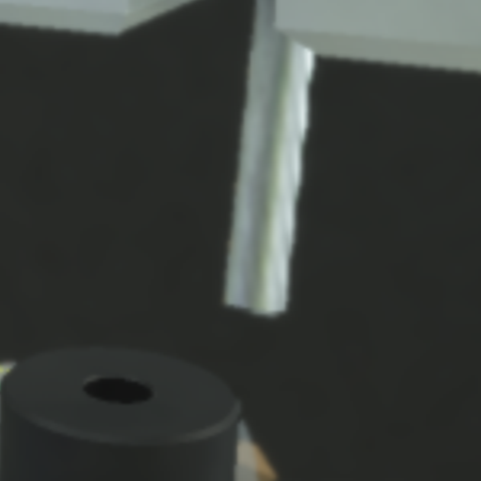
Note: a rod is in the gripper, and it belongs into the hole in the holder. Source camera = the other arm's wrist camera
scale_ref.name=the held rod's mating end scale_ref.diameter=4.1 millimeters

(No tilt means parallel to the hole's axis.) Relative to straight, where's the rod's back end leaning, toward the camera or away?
It's leaning away from the camera.

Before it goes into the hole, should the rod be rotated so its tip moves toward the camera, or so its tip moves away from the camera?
It should be rotated so its tip moves away from the camera.

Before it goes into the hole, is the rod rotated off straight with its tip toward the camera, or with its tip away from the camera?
It's rotated with its tip toward the camera.

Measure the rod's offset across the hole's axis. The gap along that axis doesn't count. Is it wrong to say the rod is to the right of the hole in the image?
No

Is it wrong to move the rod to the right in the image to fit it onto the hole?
Yes

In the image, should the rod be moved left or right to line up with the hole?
Left

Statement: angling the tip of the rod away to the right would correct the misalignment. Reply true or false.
true

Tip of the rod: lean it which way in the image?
Right
